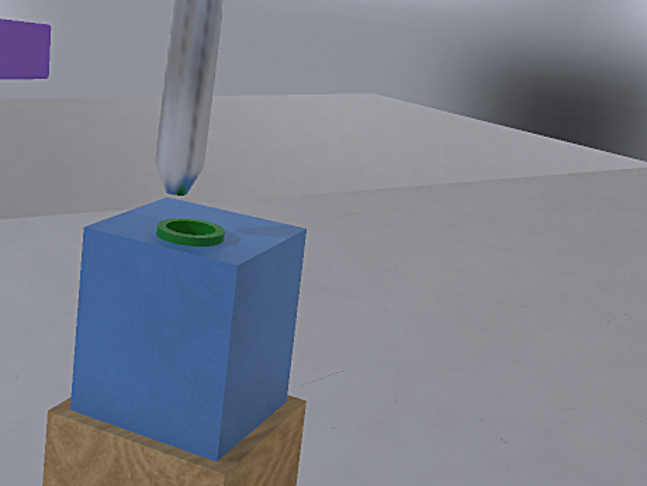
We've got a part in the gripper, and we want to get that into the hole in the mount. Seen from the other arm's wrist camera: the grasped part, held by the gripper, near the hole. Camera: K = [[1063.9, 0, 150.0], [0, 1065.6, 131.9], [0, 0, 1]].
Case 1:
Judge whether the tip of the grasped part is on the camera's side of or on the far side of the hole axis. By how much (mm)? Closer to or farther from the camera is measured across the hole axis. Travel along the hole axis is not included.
Far side, 3.3 mm

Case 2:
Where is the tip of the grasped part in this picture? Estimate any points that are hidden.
[176, 192]

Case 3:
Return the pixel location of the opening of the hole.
[191, 227]

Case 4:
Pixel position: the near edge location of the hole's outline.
[190, 234]

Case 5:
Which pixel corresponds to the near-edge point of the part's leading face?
[175, 195]

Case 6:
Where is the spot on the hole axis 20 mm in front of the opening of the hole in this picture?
[197, 157]

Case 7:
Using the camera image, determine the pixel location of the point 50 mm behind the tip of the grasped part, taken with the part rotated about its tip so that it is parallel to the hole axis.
[192, 14]

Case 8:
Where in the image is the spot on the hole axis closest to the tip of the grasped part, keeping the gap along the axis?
[193, 197]

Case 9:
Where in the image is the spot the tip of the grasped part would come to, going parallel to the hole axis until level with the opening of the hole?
[173, 222]
